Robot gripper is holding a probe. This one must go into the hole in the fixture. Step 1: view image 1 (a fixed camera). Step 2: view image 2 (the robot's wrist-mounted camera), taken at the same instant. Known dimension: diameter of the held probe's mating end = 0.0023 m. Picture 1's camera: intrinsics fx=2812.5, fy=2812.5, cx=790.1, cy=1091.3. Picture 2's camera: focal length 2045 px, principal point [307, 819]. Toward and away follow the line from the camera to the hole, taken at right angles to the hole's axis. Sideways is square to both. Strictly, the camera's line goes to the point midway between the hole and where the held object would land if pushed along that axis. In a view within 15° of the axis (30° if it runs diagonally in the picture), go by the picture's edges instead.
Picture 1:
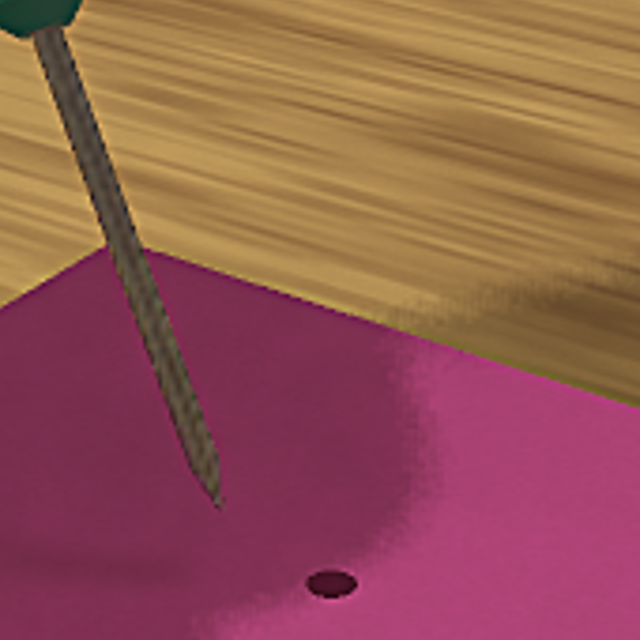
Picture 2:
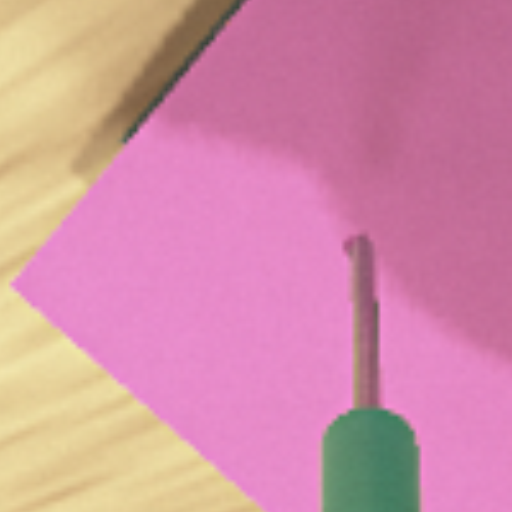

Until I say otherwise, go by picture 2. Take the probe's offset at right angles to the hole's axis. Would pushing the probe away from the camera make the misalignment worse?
No
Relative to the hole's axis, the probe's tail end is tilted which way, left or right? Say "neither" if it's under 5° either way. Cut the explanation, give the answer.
right
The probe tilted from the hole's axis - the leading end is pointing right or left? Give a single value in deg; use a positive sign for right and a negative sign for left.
-16.8
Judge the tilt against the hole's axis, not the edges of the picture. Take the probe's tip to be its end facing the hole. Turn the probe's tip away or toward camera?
toward
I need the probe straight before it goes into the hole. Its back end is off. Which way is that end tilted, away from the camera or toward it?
Toward the camera.
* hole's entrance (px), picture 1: [331, 584]
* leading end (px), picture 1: [221, 510]
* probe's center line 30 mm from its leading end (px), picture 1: [73, 106]
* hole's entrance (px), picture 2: [360, 252]
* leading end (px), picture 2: [362, 234]
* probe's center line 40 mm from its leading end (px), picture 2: [369, 466]
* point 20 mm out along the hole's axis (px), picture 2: [259, 389]
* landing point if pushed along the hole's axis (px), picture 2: [385, 202]
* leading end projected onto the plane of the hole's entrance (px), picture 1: [225, 563]
